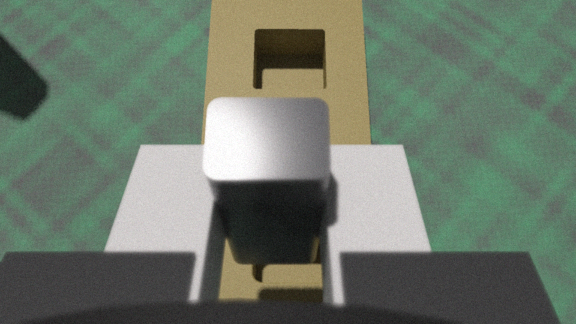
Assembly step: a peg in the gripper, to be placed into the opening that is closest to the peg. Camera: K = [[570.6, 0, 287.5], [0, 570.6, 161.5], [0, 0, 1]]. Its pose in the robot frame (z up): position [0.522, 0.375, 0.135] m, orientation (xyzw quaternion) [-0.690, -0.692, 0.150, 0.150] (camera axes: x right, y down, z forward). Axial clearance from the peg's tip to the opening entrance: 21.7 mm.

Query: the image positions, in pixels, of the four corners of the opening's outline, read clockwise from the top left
(253,228), (325,228), (326,282), (252,282)

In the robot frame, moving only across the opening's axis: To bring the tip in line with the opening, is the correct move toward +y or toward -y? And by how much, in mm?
2.7 mm +y

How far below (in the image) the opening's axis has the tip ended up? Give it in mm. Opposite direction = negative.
2.2

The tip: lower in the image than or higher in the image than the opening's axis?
Lower

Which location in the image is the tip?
(274,234)

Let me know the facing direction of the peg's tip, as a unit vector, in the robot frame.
[0.01, 0.00, -1.00]

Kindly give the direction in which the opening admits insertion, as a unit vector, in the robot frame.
[0.00, 0.00, -1.00]

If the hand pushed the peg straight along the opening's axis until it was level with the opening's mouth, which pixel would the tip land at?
(276,265)

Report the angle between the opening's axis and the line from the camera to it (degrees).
15

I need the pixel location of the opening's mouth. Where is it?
(289,255)

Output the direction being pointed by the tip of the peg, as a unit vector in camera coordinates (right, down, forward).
[0.00, 0.42, 0.91]

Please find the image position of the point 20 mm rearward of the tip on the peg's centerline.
(271,192)

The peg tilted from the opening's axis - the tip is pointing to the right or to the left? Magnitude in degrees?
0°

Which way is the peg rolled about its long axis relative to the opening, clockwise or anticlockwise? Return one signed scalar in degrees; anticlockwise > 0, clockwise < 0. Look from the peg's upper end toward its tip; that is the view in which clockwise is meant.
0

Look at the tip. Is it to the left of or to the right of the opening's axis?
Left

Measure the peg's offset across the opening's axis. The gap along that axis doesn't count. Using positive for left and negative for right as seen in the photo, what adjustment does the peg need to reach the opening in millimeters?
-2.7 mm

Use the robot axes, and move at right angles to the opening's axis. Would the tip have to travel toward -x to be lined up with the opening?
Yes

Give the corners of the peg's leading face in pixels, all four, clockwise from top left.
(234,205), (315,205), (316,264), (232,264)
